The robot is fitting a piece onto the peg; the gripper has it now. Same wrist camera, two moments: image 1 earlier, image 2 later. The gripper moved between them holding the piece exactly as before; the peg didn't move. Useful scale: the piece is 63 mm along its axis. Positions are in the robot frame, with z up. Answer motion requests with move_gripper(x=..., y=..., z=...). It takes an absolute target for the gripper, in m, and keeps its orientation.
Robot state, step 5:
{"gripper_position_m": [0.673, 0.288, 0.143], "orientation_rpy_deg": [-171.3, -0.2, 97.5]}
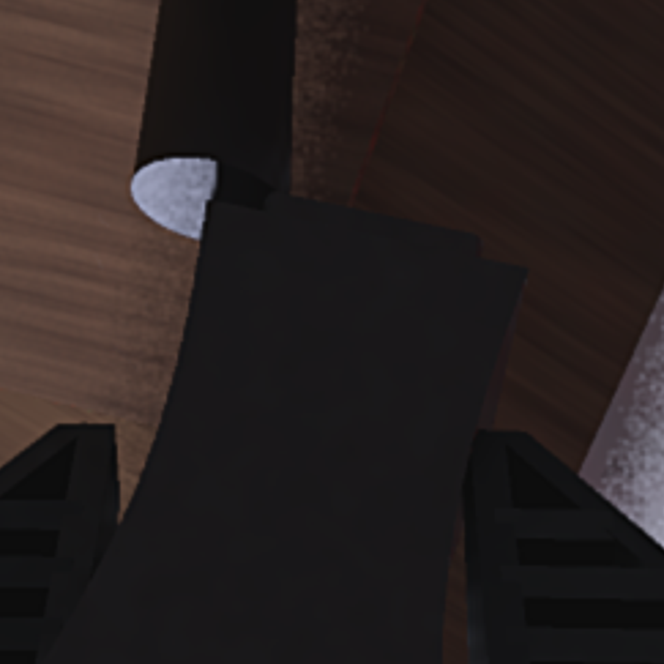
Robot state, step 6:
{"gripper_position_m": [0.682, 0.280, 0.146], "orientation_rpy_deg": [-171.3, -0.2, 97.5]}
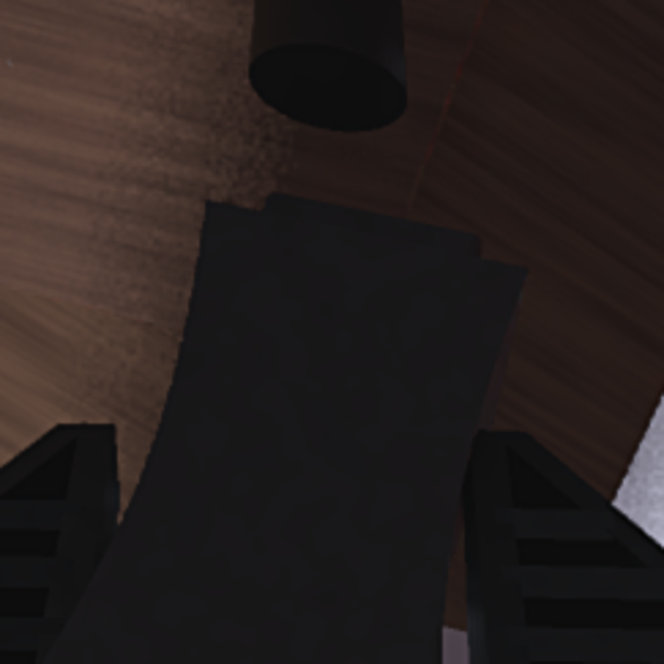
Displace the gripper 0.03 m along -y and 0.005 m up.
move_gripper(x=0.682, y=0.250, z=0.151)

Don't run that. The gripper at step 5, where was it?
[0.673, 0.288, 0.143]

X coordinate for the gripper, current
0.682 m

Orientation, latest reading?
[-171.3, -0.2, 97.5]
